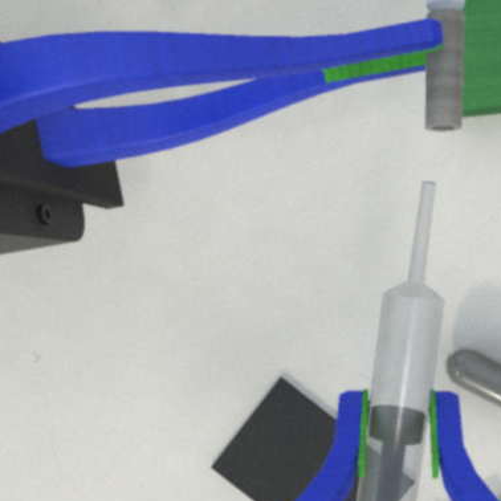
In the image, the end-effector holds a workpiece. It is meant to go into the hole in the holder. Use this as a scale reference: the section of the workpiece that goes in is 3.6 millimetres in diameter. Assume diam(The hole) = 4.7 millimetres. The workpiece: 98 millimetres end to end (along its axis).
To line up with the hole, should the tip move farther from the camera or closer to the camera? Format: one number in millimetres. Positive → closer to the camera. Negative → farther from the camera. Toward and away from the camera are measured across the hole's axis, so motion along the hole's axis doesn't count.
0.4
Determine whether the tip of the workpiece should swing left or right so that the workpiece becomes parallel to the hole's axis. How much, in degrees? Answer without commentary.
left, 7.1°
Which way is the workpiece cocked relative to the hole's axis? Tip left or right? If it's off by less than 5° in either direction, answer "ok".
right
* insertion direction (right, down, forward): [0.00, -0.99, -0.15]
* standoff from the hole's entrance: 10.7 mm
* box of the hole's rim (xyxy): [431, 125, 455, 130]
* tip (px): [429, 182]
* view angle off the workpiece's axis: 83.8°
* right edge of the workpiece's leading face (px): [436, 183]
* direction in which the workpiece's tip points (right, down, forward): [0.12, -0.98, -0.17]
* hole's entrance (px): [443, 128]
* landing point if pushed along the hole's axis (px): [429, 128]
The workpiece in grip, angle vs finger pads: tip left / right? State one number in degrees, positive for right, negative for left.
7.0
